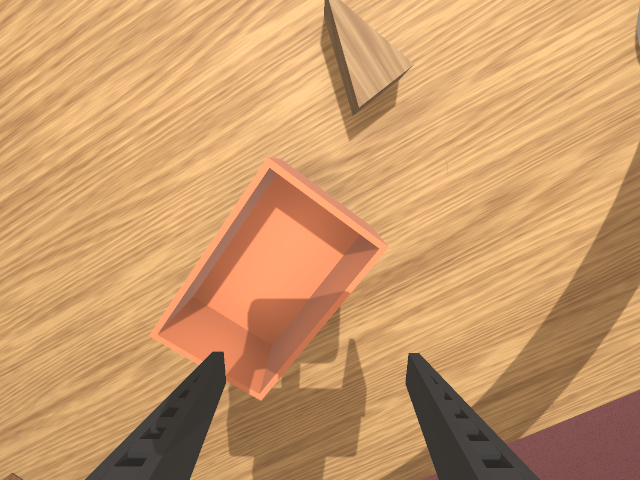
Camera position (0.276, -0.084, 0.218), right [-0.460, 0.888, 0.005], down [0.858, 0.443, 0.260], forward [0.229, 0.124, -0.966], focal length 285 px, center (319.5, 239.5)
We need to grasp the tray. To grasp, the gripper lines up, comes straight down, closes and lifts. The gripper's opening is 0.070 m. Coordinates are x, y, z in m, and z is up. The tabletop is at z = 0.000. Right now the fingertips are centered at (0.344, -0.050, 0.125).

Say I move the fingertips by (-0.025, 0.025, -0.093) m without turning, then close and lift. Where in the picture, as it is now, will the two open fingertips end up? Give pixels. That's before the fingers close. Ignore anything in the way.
(315, 259) and (416, 260)

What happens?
It's held firmly, and lifts cleanly.

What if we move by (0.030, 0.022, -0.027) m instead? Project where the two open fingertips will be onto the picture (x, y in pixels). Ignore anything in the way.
(259, 391) and (396, 392)

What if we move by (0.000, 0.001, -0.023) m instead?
(243, 333) and (394, 334)

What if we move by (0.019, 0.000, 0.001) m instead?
(206, 404) and (382, 405)

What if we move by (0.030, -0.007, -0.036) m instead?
(212, 358) and (345, 359)

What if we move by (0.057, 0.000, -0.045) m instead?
(211, 388) and (332, 388)

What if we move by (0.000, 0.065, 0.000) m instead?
(372, 428) and (540, 429)
